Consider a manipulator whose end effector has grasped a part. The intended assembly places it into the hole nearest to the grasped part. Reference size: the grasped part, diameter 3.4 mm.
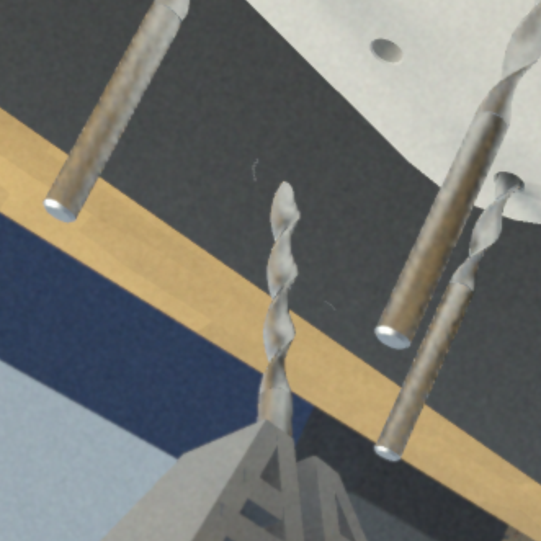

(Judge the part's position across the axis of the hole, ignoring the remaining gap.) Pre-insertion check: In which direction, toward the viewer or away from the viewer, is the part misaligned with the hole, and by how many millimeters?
Away from the viewer, 4 mm

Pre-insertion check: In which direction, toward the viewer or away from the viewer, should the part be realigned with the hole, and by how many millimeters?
Toward the viewer, 4 mm

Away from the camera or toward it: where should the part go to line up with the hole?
Toward it

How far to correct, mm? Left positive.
-3 mm

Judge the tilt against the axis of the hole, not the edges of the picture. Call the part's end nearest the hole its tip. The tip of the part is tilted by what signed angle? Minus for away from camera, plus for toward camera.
-23.5°

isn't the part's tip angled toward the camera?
no

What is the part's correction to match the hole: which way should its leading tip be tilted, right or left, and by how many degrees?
Right, 16.5 degrees

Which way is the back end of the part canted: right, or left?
It's canted right.

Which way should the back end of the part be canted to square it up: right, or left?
It should be canted left.
